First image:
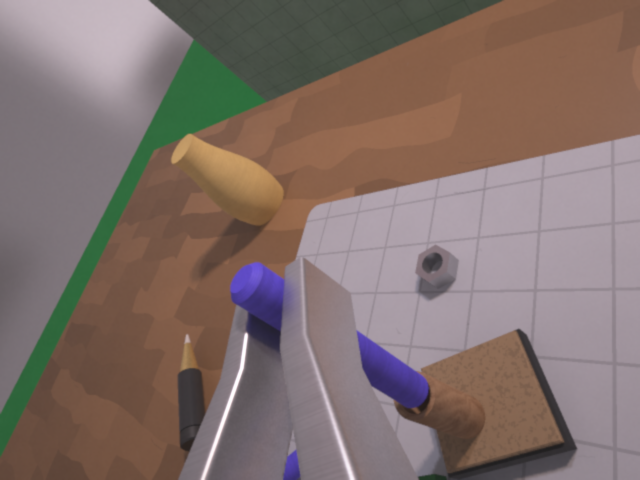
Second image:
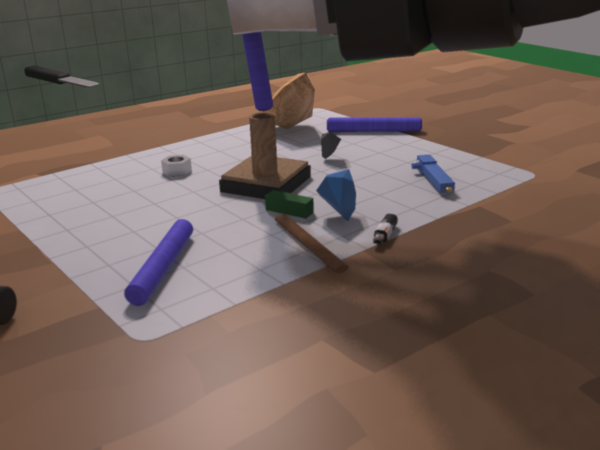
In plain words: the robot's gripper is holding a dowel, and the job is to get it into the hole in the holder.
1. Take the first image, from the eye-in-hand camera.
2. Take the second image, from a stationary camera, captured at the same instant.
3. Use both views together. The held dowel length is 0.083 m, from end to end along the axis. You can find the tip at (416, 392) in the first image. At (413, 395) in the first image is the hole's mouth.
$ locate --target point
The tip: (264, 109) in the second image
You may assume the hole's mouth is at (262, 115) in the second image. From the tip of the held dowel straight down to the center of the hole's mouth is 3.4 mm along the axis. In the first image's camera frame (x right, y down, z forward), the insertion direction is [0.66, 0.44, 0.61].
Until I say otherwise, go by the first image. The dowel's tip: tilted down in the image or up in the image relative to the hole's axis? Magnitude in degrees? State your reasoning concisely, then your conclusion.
Tip at (416, 392)
50 mm back along its center line: (323, 332)
If it were straight, that would be at (324, 354)
The difference has a component of 19.8 px up in the image
At about 3.49 px/mm, that's 19.8 / 3.49 = 5.7 mm
Its rear end leans asin(5.7 / 50) = 7° that way, so its tip points down in the image
So: 7° down
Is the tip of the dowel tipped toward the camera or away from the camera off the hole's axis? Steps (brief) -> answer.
If it were straight, the dowel would be seen about 33° from end-on
It's seen about 38° from end-on
Its rear end leans 38 - 33 = 5° away from the camera, so its tip points toward the camera
So: Toward
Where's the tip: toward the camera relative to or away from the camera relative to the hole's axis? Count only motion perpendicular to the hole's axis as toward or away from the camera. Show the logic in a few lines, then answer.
The first image: tip at (416, 392), hole at (413, 395)
The second image: tip at (264, 109), hole at (262, 115)
Let g be the gap along the axis, d the offset away from the first image's camera, and s the offset downward in the first image
s ≈ -1.2 mm
In the first image it looks -0.5 mm out along the axis: 0.55 g + 0.84 d + 0.01 s = -0.5
In the second image it looks 3.9 mm out along the axis: 0.96 g - 0.11 d - 0.25 s = 3.9
Solving: g = 3.4 mm, d = -2.8 mm
So: Toward
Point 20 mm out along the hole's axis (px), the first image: (382, 382)
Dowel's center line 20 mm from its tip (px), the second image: (259, 80)
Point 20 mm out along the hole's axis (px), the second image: (260, 86)
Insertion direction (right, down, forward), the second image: [0.03, 0.90, 0.43]
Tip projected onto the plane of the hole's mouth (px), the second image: (265, 114)
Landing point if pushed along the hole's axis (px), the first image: (421, 394)
